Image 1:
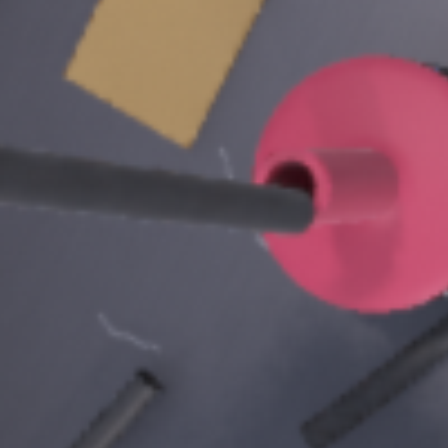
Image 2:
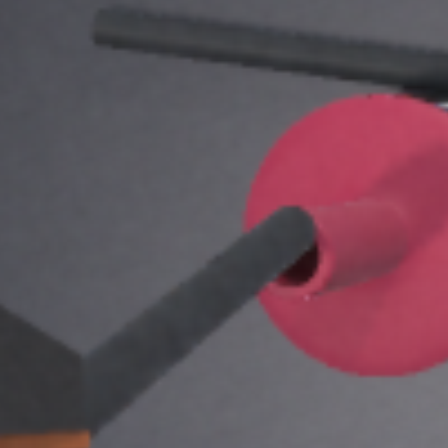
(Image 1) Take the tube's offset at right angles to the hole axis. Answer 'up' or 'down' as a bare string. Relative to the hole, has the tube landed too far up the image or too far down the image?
down
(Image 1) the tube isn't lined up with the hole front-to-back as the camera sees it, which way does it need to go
back, away from the camera
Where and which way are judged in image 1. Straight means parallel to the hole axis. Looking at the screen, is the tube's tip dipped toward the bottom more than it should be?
Yes
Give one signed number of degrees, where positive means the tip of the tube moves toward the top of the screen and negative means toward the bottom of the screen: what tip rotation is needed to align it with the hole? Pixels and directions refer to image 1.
5
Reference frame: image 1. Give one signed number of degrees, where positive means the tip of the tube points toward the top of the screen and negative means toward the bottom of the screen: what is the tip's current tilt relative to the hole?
-5
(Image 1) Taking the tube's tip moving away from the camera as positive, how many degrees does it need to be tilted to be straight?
8°
